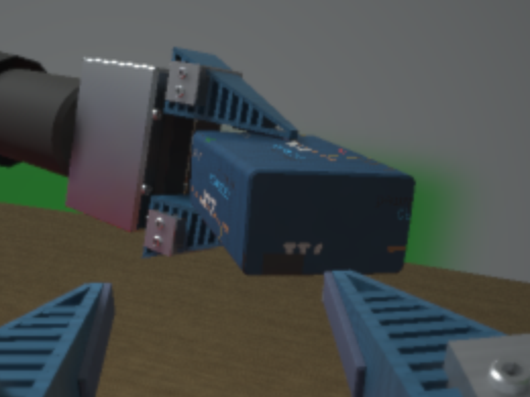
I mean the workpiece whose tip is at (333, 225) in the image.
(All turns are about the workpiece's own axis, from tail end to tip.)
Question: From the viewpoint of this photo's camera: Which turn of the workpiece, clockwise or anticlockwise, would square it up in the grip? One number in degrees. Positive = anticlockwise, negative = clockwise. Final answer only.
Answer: -6.6
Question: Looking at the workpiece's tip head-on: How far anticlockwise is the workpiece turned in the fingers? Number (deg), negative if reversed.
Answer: 6.6
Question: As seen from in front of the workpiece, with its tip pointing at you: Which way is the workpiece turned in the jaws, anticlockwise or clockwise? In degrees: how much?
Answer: anticlockwise, 6.6°
